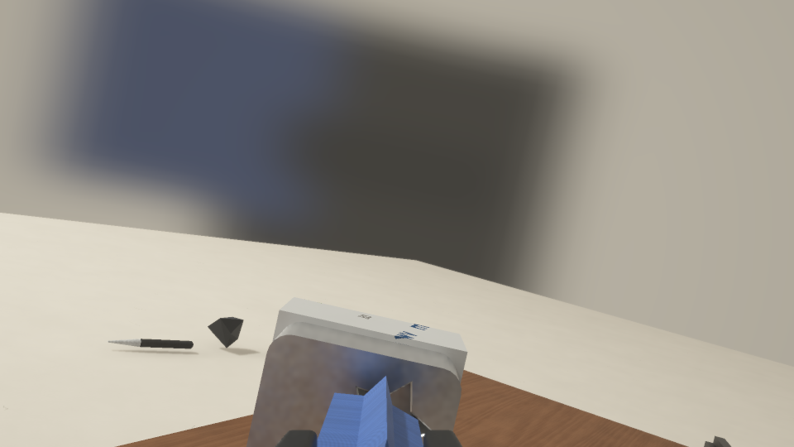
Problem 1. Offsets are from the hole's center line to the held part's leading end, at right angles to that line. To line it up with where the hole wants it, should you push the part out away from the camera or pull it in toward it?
Push out

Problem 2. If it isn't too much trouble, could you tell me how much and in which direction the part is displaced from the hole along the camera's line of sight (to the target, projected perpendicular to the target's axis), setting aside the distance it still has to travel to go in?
4.8 mm toward the camera

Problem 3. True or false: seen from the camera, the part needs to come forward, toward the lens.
False

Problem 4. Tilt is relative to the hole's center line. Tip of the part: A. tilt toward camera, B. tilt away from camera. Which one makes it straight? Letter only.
A

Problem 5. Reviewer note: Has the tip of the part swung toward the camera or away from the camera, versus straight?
The tip has swung 4.6° away from the camera.

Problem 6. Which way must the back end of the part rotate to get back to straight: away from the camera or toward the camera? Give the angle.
Away from the camera, 4.6°

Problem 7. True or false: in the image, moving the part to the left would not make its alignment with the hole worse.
False

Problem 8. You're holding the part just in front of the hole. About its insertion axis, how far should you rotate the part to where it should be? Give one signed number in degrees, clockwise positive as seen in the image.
+12.6°

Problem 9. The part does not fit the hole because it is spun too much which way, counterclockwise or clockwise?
counterclockwise
